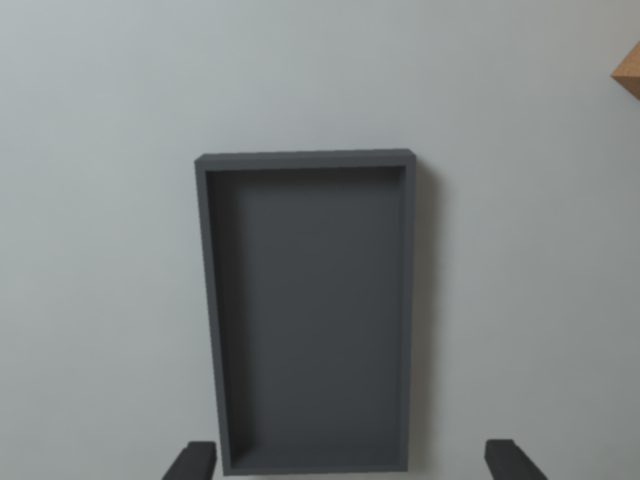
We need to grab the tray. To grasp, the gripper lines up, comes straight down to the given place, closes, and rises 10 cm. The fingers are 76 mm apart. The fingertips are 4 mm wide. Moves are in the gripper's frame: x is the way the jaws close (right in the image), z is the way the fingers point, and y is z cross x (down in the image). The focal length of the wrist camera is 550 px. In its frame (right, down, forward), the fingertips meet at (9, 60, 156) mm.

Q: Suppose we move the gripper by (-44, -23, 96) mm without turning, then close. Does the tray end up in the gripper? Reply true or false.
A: true

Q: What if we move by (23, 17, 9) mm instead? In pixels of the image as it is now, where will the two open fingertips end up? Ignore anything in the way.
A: (300, 476) and (545, 474)

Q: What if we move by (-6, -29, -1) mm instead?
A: (189, 363) and (473, 361)

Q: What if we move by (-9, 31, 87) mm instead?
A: (234, 381) and (402, 380)
